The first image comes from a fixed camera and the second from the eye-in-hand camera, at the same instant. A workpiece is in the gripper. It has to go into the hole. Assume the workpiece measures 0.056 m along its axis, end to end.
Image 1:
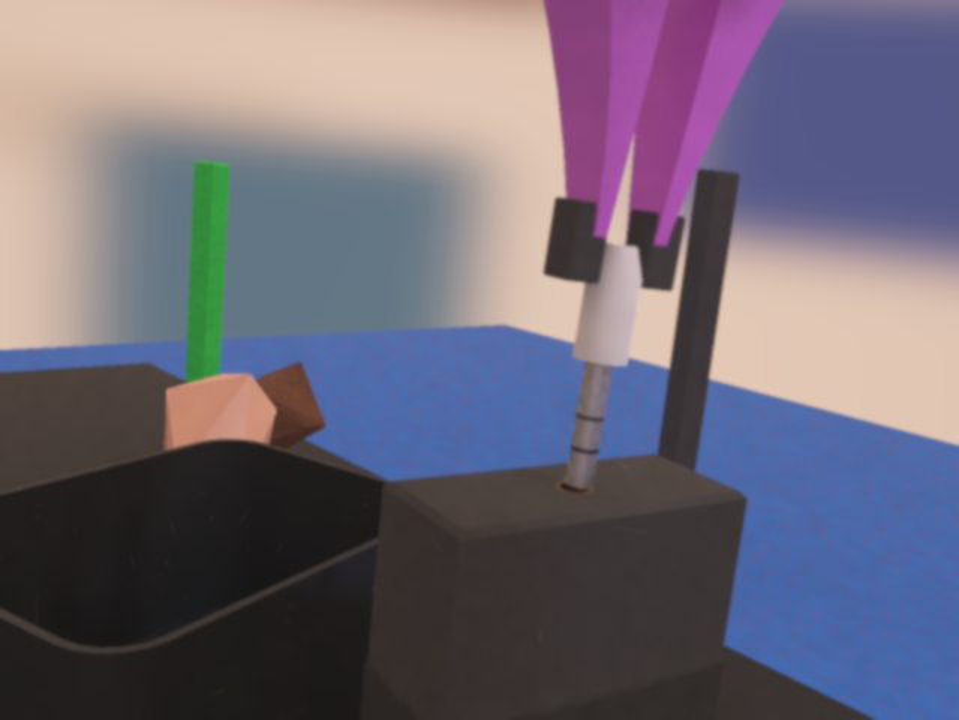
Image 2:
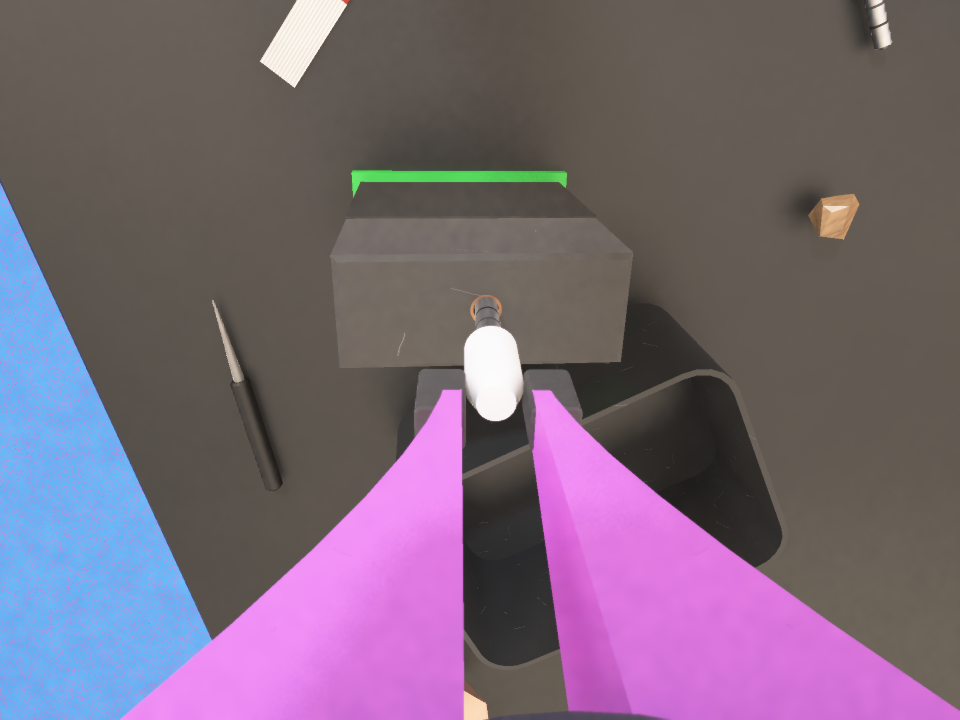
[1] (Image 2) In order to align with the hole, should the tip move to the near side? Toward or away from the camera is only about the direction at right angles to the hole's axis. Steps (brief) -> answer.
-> Image 2: tip at (486, 306), hole at (486, 309)
Image 1: tip at (577, 488), hole at (574, 487)
Let g be the gap along the axis, d the offset away from image 2's camera, and s the offset to the right in image 2
s ≈ 0.3 mm
In image 2 it looks -1.0 mm out along the axis: 0.36 g + 0.93 d = -1.0
In image 1 it looks 0.0 mm out along the axis: 0.95 g + 0.17 d - 0.26 s = 0.0
Solving: g = 0.3 mm, d = -1.2 mm
So: no

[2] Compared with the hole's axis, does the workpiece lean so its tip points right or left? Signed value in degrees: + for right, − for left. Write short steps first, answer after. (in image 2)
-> Tip at (486, 306)
50 mm back along its center line: (494, 389)
If it were straight, that would be at (508, 389)
The difference has a component of 13.7 px left
At about 4.84 px/mm, that's 13.7 / 4.84 = 2.8 mm
Its rear end leans asin(2.8 / 50) = 3° that way, so its tip points right
So: 3
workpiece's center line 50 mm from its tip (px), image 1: (614, 271)
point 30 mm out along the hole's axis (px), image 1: (590, 360)
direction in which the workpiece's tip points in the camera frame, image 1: [-0.15, 0.98, 0.16]
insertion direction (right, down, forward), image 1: [-0.10, 0.98, 0.19]
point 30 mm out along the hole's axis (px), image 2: (498, 354)
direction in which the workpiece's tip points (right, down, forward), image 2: [-0.03, -0.42, 0.91]
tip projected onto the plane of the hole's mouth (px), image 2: (486, 305)
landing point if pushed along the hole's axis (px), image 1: (577, 489)
